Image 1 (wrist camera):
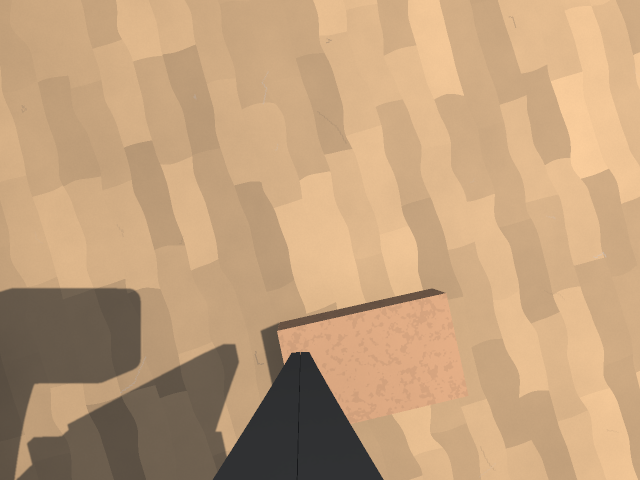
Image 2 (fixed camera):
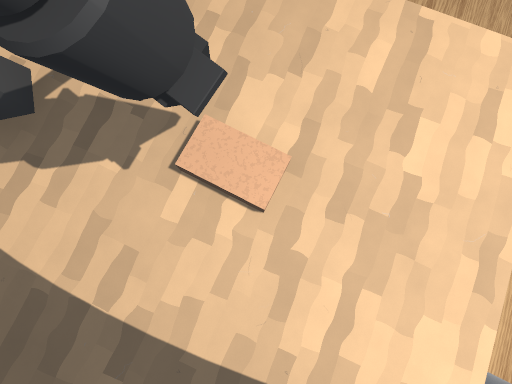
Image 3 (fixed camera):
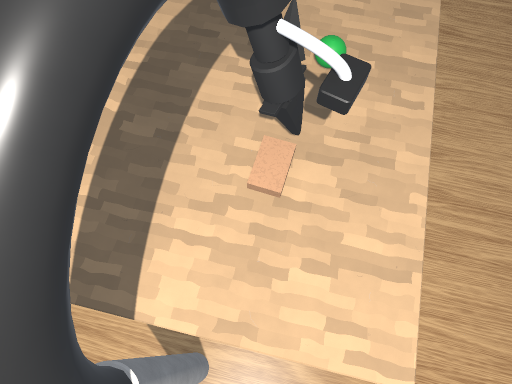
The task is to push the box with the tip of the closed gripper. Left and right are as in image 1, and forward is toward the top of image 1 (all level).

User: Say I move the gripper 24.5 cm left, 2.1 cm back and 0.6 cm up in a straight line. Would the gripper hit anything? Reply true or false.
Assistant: false
